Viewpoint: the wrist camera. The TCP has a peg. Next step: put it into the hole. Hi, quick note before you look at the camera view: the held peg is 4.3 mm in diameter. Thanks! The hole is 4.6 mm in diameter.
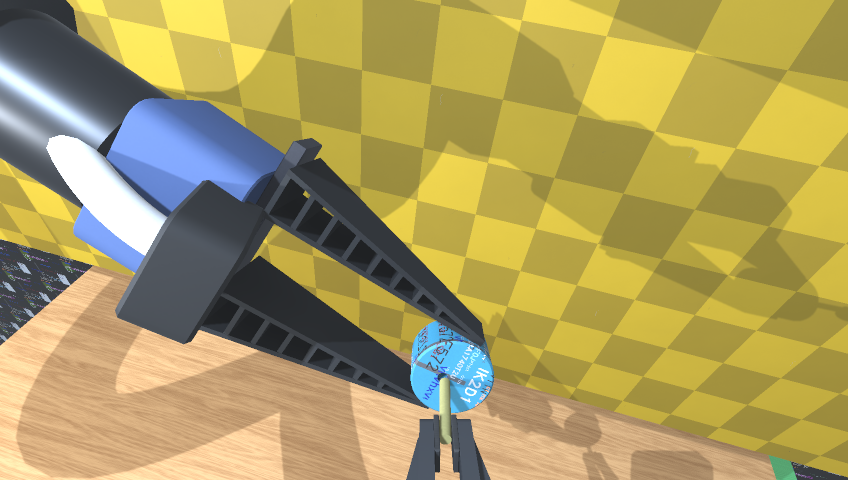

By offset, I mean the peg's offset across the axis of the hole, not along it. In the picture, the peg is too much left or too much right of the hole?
Too much right

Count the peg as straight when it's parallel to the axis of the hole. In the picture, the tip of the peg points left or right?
right

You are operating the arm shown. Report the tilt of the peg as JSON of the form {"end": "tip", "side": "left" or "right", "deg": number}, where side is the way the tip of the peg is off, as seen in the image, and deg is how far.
{"end": "tip", "side": "right", "deg": 2}

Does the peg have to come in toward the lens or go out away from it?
in

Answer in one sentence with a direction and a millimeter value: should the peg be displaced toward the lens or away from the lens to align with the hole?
It should be displaced 1.4 mm toward the lens.
